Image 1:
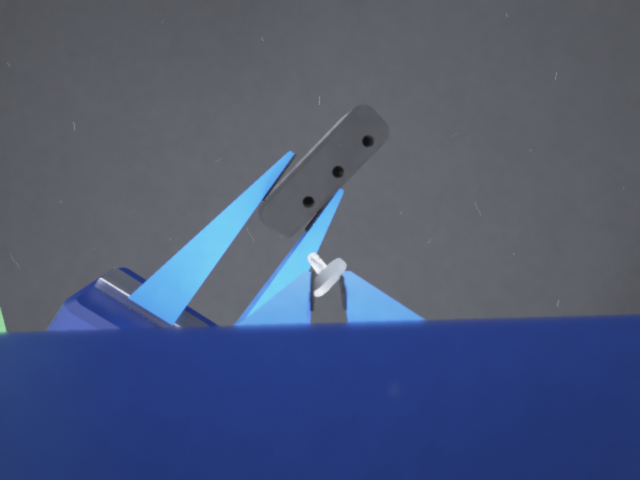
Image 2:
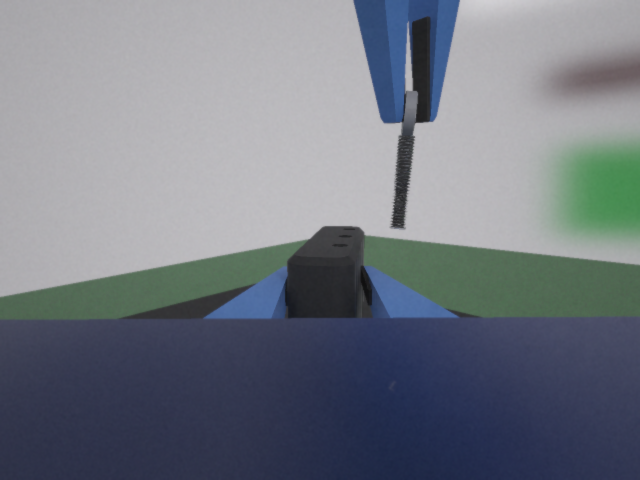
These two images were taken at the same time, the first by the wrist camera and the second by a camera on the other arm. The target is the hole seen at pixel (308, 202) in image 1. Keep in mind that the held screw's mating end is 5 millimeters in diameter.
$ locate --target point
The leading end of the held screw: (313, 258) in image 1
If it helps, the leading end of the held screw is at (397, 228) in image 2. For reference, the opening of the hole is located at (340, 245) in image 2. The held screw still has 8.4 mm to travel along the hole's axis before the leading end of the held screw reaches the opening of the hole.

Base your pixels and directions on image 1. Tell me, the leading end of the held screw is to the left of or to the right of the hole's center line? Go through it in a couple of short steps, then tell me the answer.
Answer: Tip at (313, 258), hole at (308, 202)
Gap along the axis ≈ 8.4 mm
Pushed straight in, it lands at (312, 253)
Its miss has a component of 3.3 px to the right
Scale that way ≈ 2.13 px/mm
Offset = 3.3 / 2.13 = 1.5 mm
So: Right
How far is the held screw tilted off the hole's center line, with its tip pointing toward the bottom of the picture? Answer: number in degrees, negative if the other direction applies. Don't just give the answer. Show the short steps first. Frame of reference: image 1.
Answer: Tip at (313, 258)
30 mm back along its center line: (326, 275)
If it were straight, that would be at (318, 276)
The difference has a component of 0.8 px toward the top of the picture
At about 2.52 px/mm, that's 0.8 / 2.52 = 0.3 mm
Its back end leans asin(0.3 / 30) = 1° that way, so its tip points toward the bottom of the picture
So: +1
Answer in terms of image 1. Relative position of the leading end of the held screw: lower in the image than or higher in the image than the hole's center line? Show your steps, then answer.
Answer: Tip at (313, 258), hole at (308, 202)
Gap along the axis ≈ 8.4 mm
Pushed straight in, it lands at (312, 253)
Its miss has a component of 51.7 px toward the bottom of the picture
Scale that way ≈ 2.11 px/mm
Offset = 51.7 / 2.11 = 24.5 mm
So: Lower
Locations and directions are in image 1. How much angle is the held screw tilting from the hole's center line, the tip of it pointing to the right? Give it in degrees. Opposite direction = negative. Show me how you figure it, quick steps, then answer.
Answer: Tip at (313, 258)
30 mm back along its center line: (326, 275)
If it were straight, that would be at (318, 276)
The difference has a component of 8.4 px to the right
At about 2.61 px/mm, that's 8.4 / 2.61 = 3.2 mm
Its back end leans asin(3.2 / 30) = 6° that way, so its tip points to the left
So: -6
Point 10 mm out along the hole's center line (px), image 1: (309, 204)
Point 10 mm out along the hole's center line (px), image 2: (340, 216)
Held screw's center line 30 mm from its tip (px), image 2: (408, 123)
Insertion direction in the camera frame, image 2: [0.00, 0.99, 0.17]
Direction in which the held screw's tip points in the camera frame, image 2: [-0.08, 0.99, 0.10]
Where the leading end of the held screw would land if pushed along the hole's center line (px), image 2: (396, 257)
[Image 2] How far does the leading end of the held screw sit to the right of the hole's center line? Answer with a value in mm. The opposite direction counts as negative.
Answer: +17.8
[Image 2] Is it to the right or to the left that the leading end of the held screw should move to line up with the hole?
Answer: Left
